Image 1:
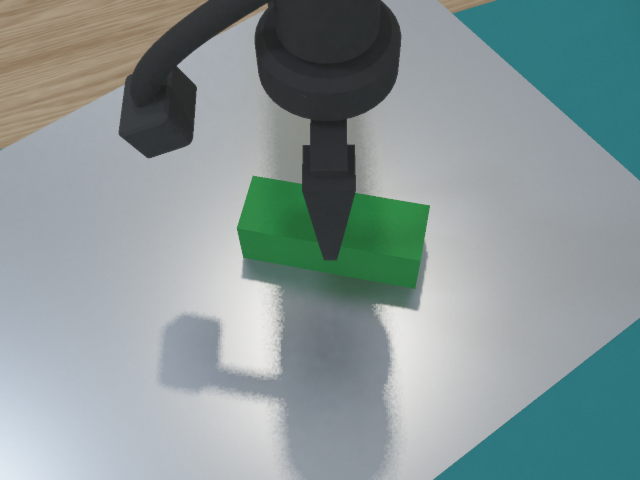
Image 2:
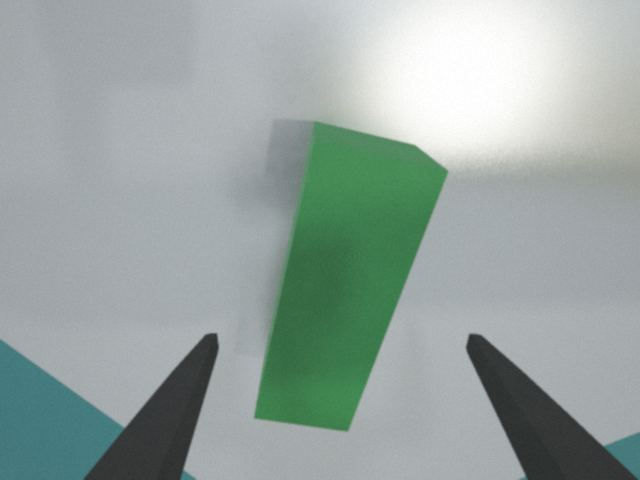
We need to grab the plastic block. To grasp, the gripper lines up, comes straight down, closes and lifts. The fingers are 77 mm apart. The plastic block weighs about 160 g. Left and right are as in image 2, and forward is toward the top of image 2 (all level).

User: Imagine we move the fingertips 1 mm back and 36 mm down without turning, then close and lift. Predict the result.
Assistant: It's held firmly, and lifts cleanly.
